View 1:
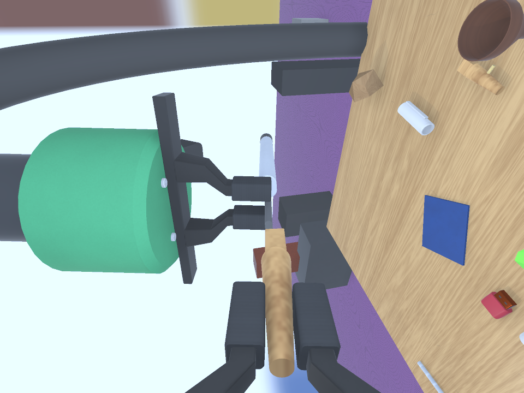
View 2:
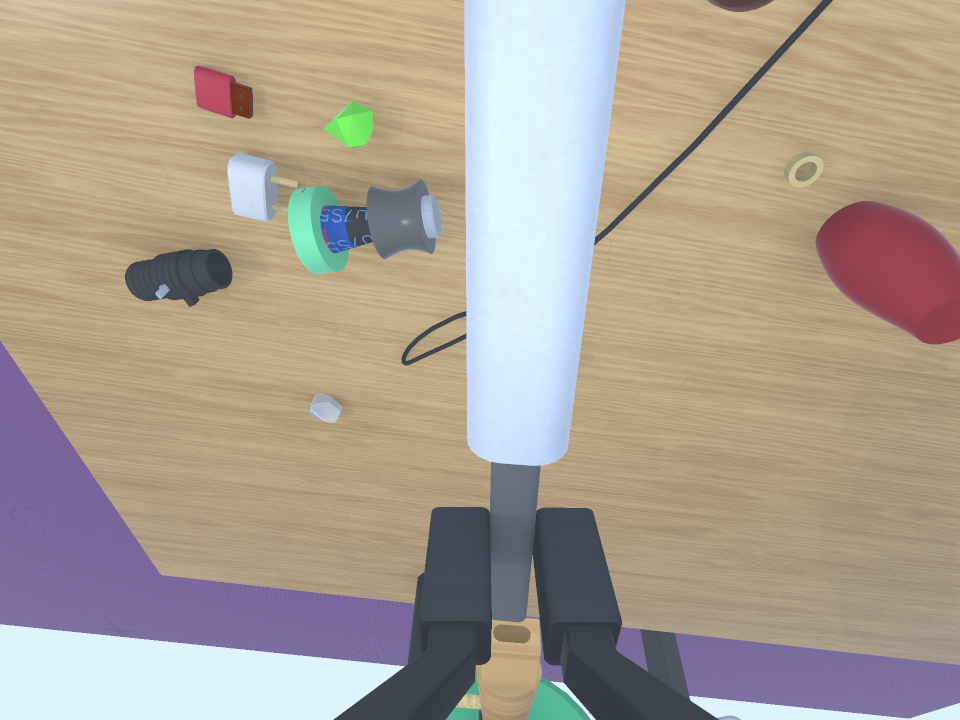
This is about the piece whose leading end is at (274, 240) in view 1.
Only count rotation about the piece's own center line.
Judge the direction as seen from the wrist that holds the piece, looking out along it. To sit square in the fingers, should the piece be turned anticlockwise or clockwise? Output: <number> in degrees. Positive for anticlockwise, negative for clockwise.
-4

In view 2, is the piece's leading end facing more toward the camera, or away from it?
Toward

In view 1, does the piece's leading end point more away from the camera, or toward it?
Away

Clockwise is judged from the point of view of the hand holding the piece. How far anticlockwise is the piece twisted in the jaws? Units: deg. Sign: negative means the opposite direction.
4

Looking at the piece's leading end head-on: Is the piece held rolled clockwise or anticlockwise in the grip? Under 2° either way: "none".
Clockwise

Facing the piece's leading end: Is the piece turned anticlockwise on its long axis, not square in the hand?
No
